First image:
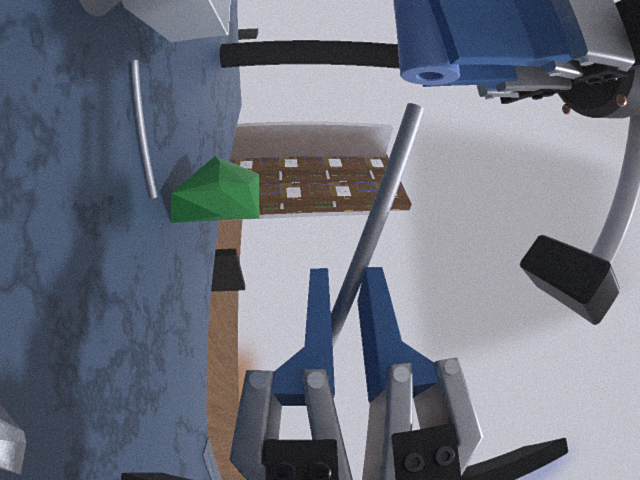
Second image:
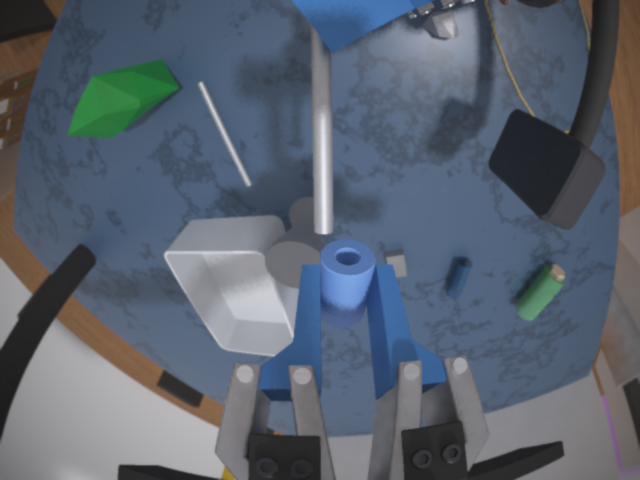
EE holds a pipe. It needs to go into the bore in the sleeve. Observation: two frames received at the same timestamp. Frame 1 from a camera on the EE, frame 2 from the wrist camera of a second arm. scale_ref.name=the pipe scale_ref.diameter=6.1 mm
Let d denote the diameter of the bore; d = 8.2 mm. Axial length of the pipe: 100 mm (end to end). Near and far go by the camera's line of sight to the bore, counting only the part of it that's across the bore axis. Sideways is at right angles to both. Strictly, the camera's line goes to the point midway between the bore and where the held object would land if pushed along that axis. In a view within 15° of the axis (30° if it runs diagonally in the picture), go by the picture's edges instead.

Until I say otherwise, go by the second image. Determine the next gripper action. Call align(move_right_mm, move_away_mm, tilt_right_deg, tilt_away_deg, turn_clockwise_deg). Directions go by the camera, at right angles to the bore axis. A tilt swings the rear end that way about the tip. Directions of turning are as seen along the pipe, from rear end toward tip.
align(8.6, -1.7, 4, -19, 0)
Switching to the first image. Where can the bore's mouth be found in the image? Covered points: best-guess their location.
[430, 76]
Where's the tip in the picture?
[415, 107]
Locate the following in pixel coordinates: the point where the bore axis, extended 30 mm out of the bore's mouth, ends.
[433, 170]
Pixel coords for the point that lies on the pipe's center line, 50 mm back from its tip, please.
[366, 245]
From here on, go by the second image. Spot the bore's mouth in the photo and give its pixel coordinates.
[347, 256]
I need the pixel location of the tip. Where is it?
[323, 231]
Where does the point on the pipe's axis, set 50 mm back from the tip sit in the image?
[321, 74]
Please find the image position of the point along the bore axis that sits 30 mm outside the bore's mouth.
[356, 175]
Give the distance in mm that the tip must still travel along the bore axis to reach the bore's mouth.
9 mm
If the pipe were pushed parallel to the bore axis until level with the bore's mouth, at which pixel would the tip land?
[323, 251]
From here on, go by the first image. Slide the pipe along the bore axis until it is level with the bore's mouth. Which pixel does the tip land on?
[414, 83]
